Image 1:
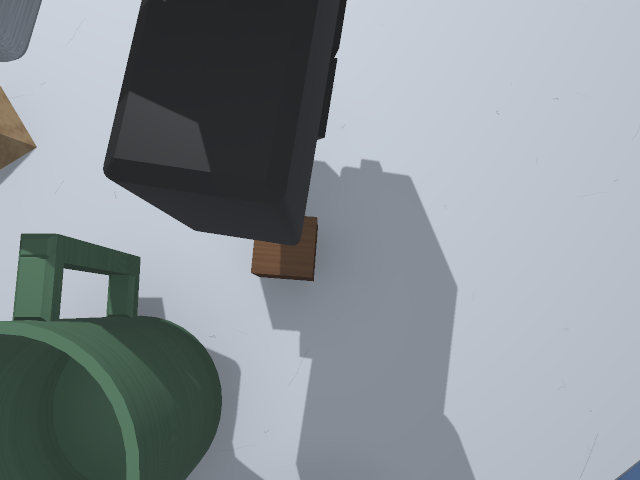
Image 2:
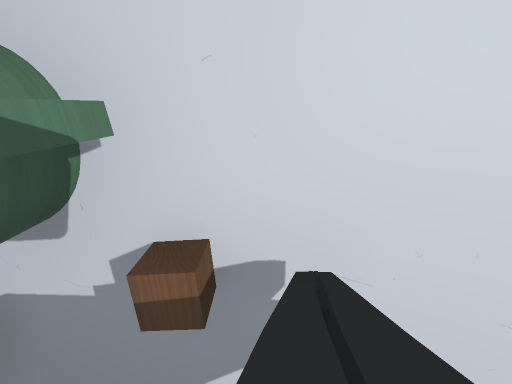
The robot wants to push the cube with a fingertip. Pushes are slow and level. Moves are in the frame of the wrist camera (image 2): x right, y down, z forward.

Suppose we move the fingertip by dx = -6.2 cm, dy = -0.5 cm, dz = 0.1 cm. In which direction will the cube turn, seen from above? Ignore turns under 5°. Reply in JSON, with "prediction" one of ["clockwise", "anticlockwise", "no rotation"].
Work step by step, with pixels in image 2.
The push goes from [312, 284] to [165, 272].
In image 2, it goes mostly left.
The center of mass is at [177, 282]. Projected to the push's height, it's at [172, 290].
The push's line passes above the center of mass.
Pushing left, above the center of mass, turns it counterclockwise.
Answer: {"prediction": "anticlockwise"}

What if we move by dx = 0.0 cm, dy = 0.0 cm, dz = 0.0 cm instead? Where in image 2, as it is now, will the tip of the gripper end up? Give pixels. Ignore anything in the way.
[312, 285]

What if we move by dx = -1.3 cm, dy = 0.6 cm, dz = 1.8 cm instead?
[278, 283]
